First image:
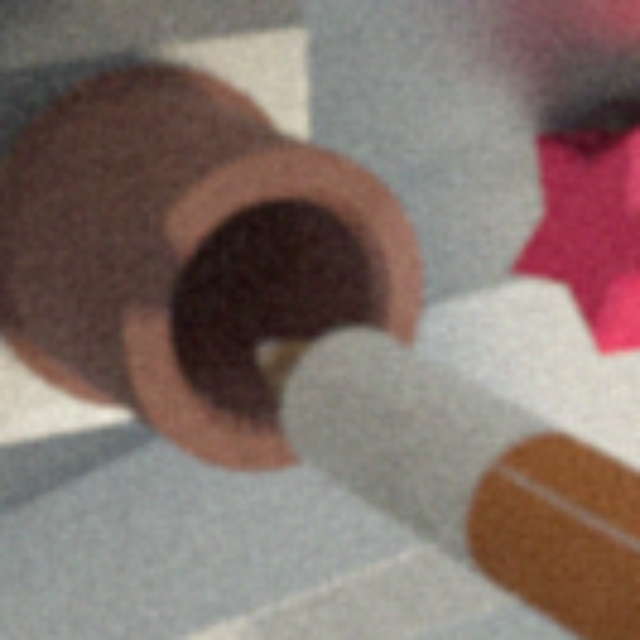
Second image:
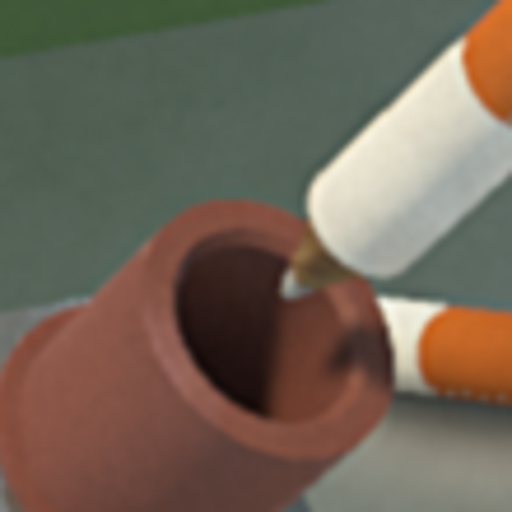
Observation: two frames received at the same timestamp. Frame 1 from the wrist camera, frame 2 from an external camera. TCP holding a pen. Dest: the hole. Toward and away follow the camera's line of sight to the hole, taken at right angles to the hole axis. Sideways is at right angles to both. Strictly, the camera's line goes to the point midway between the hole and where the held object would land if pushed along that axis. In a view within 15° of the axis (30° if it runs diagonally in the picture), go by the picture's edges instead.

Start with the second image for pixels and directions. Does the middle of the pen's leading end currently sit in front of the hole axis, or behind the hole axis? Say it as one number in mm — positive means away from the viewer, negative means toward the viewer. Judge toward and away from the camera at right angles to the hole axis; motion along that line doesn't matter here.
2.9

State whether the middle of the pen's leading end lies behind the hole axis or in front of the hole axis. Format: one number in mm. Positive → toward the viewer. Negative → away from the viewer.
-2.9
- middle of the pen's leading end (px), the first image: (263, 351)
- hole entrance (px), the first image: (278, 313)
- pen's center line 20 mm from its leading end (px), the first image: (396, 429)
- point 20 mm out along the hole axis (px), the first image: (412, 387)
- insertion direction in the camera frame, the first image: [-0.41, -0.31, 0.86]
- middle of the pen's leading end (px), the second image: (287, 292)
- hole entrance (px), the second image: (270, 327)
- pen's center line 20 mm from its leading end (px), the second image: (404, 182)
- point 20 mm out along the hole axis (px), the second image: (386, 218)
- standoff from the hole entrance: 1.5 mm
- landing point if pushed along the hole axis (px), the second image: (278, 301)
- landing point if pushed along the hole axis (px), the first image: (254, 346)
